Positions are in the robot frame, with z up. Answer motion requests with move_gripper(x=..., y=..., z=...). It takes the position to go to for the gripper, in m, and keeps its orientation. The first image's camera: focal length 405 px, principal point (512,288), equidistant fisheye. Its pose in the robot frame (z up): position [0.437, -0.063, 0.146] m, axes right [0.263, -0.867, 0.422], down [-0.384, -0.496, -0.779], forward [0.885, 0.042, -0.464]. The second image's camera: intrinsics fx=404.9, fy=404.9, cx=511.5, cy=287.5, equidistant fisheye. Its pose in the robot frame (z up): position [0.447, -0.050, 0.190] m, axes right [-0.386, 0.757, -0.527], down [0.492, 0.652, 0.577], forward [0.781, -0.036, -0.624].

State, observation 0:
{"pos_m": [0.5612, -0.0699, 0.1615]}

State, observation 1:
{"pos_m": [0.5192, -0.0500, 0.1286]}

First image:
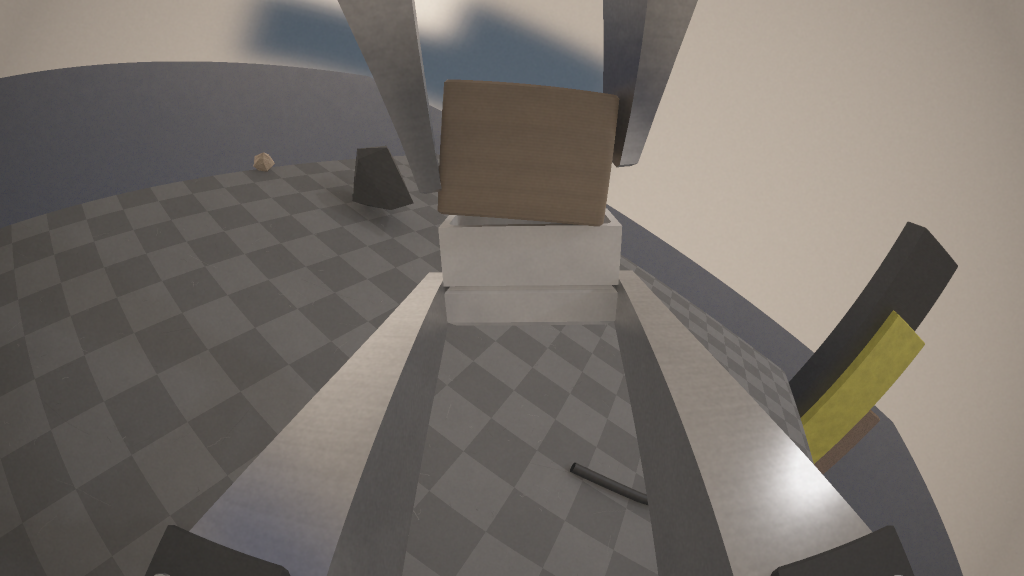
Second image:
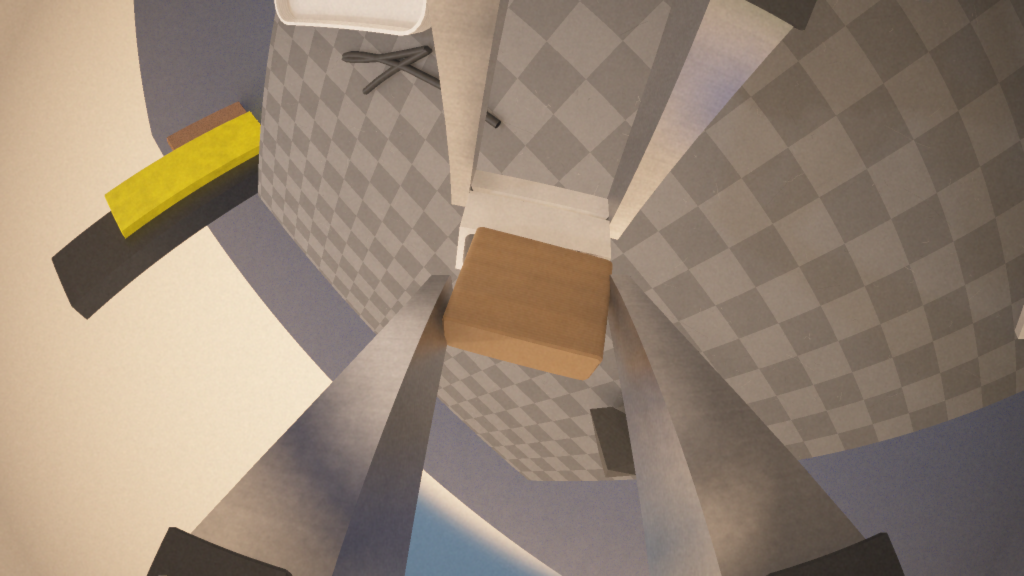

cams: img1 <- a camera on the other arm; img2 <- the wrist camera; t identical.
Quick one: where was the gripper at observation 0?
[0.5612, -0.0699, 0.1615]
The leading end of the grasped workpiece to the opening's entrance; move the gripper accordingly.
move_gripper(x=0.5248, y=-0.0516, z=0.1273)
